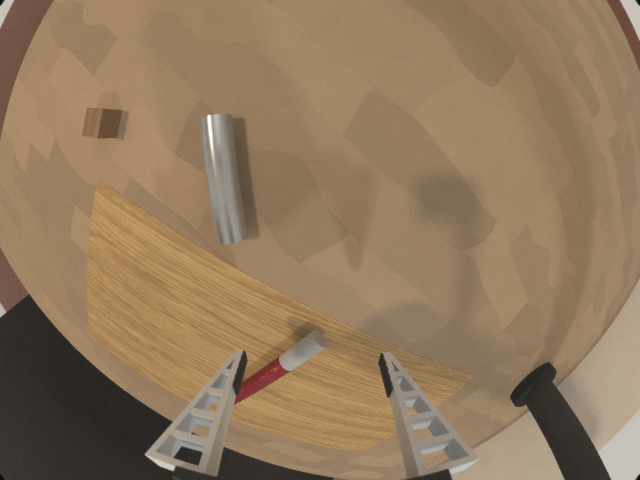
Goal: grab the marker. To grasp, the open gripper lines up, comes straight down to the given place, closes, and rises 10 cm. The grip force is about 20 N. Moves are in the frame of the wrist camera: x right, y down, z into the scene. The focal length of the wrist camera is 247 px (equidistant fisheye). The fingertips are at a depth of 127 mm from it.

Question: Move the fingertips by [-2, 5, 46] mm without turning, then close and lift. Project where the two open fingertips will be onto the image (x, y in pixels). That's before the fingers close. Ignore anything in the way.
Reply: [261, 335] and [362, 337]

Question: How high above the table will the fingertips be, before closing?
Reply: 11 mm

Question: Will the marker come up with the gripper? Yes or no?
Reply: No

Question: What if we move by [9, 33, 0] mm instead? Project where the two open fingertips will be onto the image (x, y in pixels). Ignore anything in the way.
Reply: [266, 401] and [388, 399]

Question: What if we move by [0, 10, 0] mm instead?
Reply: [248, 369] and [378, 371]
